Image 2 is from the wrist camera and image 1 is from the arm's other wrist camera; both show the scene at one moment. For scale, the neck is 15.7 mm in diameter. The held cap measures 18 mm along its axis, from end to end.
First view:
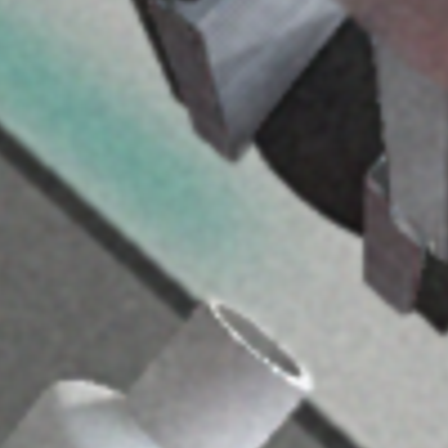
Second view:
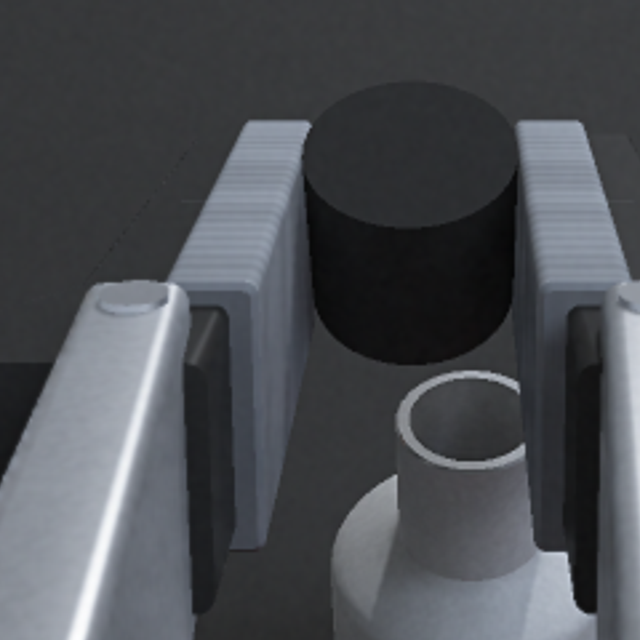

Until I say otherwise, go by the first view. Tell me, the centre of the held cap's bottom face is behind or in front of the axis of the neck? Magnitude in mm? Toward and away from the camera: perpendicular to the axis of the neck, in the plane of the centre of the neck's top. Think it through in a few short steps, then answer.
The first view: lower end at (322, 186), neck at (259, 341)
The second view: lower end at (413, 289), neck at (471, 418)
Let g be the gap along the axis, d the offset away from the first view's camera, and s the offset to the right in the first view
s ≈ -5.9 mm
In the first view it looks 17.4 mm out along the axis: 0.98 g + 0.19 d = 17.4
In the second view it looks 12.1 mm out along the axis: 0.75 g + 0.65 d + 0.12 s = 12.1
Solving: g = 18.0 mm, d = -1.0 mm
Final answer: in front, 1.0 mm

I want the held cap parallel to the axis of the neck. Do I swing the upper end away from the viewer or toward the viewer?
away

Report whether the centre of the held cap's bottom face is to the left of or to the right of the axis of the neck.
left
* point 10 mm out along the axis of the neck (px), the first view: (317, 274)
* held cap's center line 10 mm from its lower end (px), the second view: (411, 215)
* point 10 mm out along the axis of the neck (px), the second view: (471, 340)
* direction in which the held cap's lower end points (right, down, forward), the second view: [0.00, 0.78, 0.63]
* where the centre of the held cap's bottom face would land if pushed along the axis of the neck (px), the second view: (416, 433)
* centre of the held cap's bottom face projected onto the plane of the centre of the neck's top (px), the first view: (218, 309)
